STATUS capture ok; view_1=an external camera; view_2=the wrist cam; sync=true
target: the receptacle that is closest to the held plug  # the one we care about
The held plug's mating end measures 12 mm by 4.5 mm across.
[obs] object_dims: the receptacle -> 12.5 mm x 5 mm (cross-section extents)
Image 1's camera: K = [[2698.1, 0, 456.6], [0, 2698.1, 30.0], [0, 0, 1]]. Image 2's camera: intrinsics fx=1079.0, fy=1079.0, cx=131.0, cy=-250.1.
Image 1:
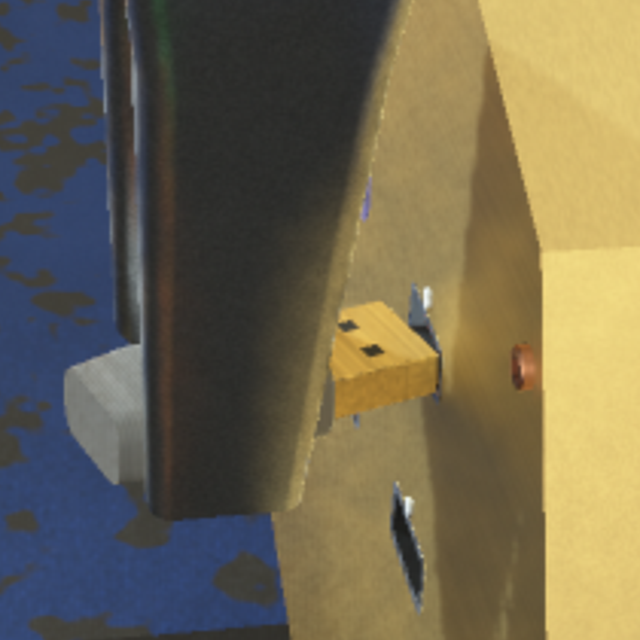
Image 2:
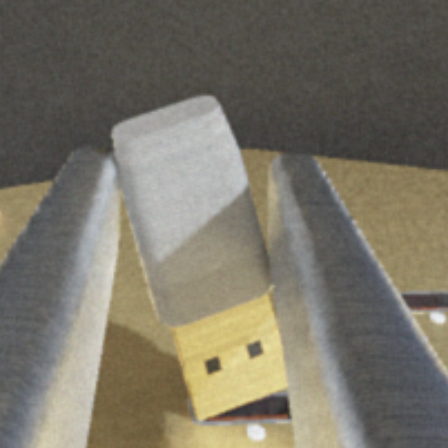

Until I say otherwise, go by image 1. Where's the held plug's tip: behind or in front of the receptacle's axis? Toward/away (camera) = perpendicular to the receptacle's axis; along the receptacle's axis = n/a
In front

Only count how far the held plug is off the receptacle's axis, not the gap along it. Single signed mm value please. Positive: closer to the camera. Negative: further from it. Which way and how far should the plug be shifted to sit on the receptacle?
-0.6

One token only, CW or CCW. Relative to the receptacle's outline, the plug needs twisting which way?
CW

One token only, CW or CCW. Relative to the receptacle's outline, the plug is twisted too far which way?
CCW

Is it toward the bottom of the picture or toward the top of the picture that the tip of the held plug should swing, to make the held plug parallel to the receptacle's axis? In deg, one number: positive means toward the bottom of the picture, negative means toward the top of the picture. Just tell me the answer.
9

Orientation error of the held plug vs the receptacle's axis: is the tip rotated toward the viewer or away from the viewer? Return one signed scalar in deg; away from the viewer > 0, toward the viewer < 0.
14

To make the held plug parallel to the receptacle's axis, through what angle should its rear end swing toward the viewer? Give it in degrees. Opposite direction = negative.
-14

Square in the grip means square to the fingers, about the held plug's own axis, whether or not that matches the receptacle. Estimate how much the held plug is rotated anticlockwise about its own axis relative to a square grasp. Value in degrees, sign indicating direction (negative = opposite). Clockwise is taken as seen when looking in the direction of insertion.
13
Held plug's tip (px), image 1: (409, 345)
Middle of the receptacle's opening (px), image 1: (425, 342)
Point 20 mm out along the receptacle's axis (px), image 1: (228, 355)
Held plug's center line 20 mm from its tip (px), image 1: (228, 391)
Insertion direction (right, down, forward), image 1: [0.97, -0.04, 0.24]
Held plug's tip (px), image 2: (242, 394)
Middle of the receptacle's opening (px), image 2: (246, 408)
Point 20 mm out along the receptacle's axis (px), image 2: (248, 238)
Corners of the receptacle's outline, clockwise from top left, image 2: (192, 398), (292, 395), (302, 418), (198, 422)
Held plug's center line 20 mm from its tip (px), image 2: (197, 232)
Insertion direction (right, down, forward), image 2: [-0.01, 1.00, -0.04]
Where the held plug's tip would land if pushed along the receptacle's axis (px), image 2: (242, 409)
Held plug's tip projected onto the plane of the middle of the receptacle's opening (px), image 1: (427, 344)
